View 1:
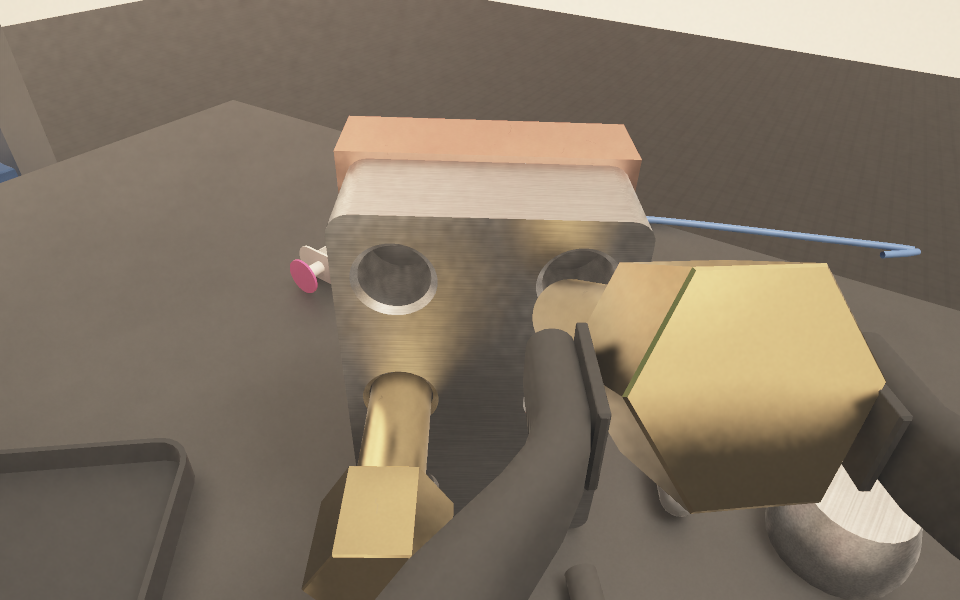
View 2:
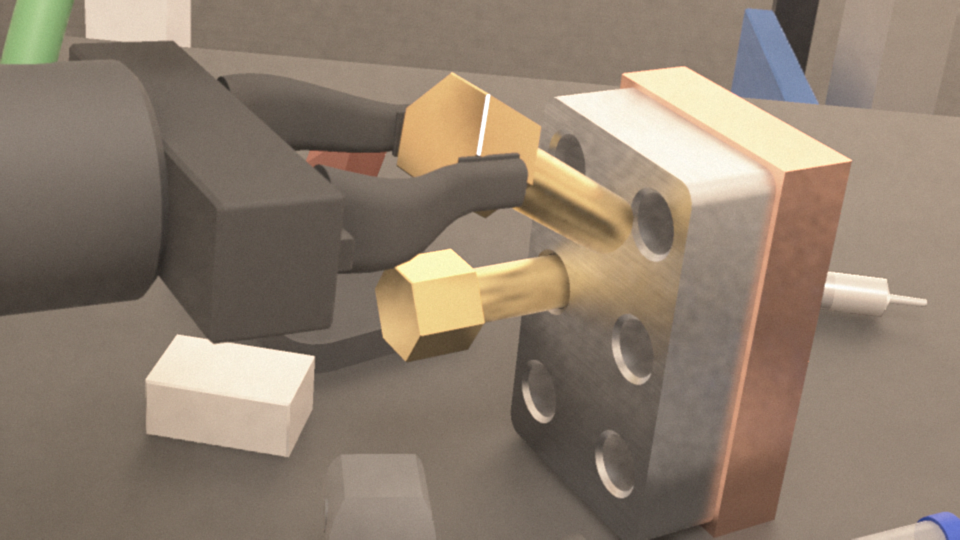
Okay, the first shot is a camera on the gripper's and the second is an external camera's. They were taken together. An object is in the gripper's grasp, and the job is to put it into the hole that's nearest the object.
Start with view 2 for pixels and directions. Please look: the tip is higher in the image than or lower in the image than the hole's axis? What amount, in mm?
Higher, 1.6 mm
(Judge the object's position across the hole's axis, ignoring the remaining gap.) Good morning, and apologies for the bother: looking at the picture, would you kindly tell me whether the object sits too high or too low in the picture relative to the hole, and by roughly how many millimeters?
Too high, by 1.6 mm
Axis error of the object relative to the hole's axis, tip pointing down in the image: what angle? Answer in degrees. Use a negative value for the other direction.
24
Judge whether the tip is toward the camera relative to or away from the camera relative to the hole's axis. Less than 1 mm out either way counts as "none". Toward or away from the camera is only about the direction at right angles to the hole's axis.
Away
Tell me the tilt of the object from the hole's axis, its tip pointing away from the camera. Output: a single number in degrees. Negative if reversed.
24
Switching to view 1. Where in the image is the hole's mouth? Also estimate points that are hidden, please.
[579, 285]
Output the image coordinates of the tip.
[567, 316]
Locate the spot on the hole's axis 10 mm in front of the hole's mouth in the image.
[584, 305]
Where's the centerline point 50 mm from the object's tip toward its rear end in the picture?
[636, 342]
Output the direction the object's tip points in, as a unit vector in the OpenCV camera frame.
[-0.14, -0.08, 0.99]
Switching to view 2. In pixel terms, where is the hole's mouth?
[651, 224]
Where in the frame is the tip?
[610, 226]
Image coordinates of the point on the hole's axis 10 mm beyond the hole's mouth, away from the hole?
[627, 228]
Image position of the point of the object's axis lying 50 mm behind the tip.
[524, 178]
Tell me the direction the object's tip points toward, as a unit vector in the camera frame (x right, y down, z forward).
[0.62, 0.30, 0.72]
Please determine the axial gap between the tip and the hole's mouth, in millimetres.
13.5 mm
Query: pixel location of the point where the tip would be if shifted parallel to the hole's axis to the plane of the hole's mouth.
[642, 221]
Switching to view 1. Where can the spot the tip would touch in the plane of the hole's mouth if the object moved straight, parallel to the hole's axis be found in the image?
[561, 287]
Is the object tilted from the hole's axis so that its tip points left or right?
Left
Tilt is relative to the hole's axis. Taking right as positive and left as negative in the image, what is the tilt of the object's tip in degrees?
-15°
